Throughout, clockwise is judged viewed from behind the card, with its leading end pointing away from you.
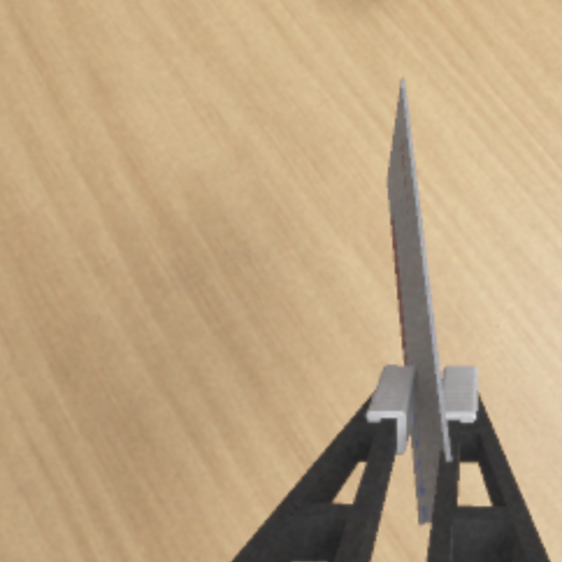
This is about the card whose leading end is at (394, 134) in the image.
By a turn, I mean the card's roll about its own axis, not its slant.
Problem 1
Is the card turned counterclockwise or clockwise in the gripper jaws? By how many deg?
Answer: Clockwise, 11°
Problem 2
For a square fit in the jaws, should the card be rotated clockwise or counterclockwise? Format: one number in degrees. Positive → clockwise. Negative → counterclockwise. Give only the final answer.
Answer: -11
